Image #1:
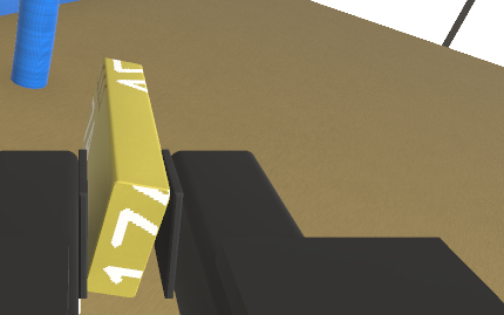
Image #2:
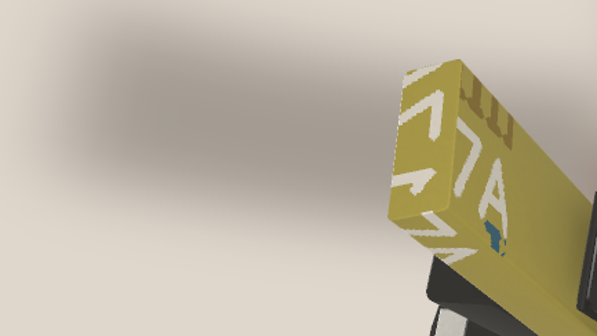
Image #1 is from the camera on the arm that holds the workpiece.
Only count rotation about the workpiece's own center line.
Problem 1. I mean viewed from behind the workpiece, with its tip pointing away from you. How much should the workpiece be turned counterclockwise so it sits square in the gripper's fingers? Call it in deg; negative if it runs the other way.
+11

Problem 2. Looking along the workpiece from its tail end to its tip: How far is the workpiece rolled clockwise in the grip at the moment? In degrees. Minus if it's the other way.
+11

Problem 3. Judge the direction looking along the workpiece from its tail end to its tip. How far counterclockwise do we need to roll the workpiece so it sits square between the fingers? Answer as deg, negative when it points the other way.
+11

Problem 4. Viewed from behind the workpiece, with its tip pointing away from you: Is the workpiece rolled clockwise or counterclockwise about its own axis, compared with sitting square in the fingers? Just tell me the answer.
Clockwise
